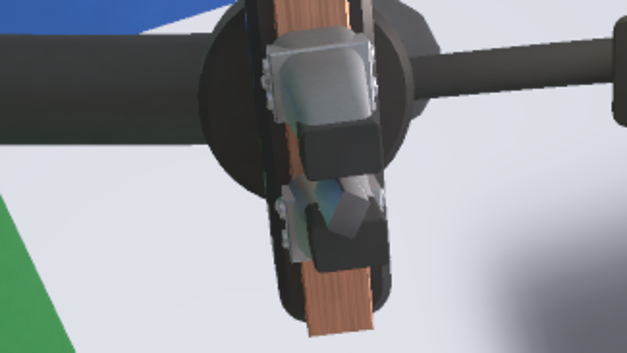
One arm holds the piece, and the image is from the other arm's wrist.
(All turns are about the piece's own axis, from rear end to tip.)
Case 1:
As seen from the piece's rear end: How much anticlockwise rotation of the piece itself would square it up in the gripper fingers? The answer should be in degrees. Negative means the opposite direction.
-29

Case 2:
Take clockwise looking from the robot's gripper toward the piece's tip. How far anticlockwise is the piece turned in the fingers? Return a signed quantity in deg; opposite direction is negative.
29

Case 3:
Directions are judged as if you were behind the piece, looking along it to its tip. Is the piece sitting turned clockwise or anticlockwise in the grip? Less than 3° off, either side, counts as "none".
anticlockwise
